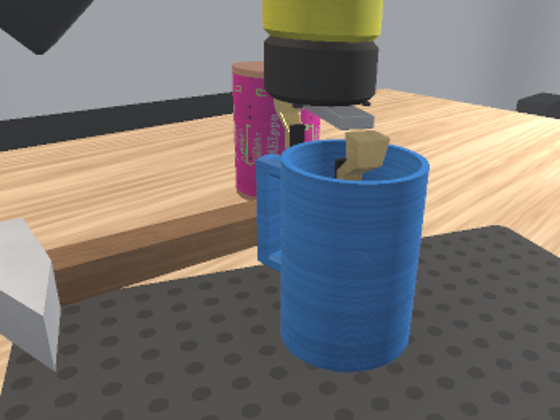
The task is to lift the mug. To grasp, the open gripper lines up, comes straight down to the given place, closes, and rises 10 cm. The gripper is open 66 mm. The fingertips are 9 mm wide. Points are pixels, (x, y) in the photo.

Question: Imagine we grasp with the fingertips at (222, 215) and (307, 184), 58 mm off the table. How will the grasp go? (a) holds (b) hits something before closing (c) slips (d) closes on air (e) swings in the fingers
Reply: a
